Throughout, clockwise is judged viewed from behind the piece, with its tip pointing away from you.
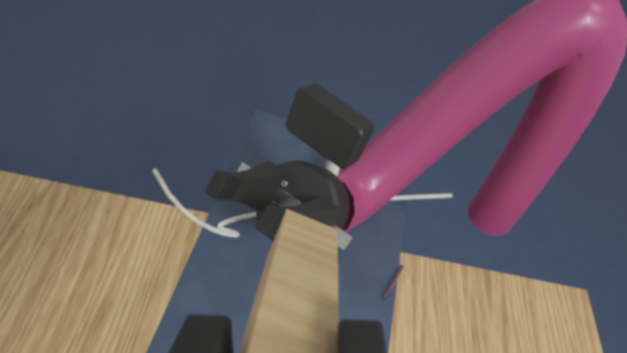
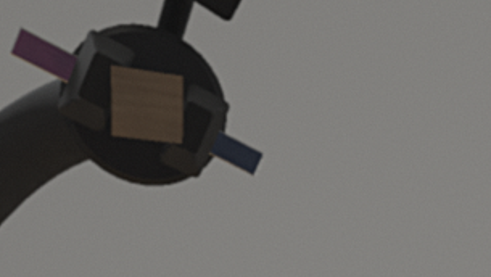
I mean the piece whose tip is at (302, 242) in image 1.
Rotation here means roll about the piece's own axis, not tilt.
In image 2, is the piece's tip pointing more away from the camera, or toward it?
Toward
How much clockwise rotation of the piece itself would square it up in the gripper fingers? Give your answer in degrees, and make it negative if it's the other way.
-21
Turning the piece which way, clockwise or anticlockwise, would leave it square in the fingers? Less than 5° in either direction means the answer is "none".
Anticlockwise
